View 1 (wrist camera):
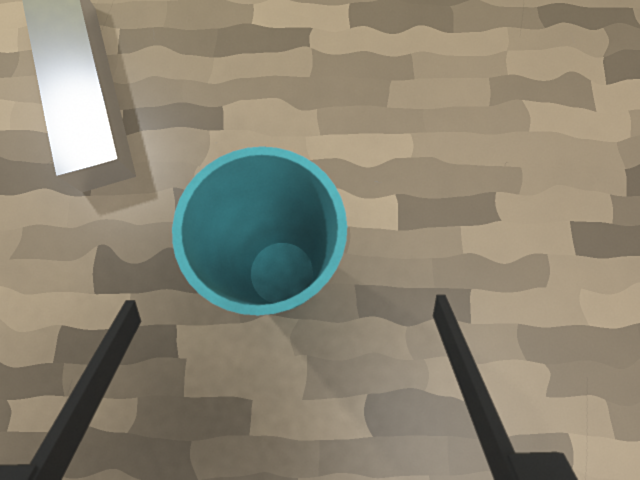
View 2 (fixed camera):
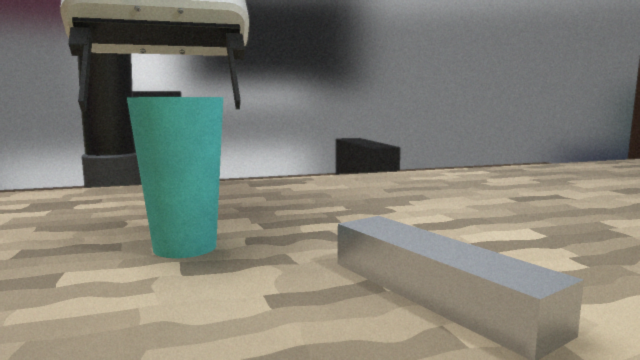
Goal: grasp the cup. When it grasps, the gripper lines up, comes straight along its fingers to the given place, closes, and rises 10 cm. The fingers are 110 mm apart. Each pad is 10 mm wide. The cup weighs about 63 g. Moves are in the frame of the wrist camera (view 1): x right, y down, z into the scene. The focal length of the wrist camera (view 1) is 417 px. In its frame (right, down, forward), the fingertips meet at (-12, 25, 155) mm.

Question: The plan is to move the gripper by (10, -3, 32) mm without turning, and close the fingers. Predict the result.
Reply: A finger catches its edge, and pushes it aside.

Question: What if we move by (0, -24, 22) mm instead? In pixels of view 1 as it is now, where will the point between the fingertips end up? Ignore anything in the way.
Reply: (291, 243)

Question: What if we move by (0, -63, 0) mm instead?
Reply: (287, 139)

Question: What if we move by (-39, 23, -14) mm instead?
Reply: (169, 382)

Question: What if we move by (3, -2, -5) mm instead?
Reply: (294, 304)

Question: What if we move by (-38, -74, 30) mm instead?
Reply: (207, 130)

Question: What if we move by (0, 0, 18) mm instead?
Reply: (290, 300)

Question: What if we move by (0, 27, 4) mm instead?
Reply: (288, 376)

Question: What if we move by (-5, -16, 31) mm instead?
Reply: (280, 260)
